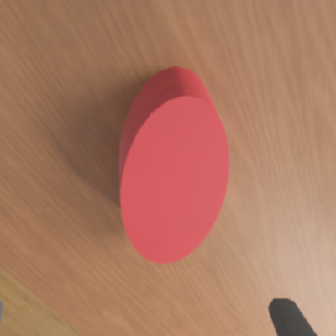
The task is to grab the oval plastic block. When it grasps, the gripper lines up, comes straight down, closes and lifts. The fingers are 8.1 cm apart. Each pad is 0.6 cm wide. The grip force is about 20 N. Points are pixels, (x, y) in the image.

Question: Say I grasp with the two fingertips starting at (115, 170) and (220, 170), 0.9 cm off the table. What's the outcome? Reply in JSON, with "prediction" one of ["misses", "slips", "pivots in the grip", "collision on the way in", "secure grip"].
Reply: {"prediction": "secure grip"}
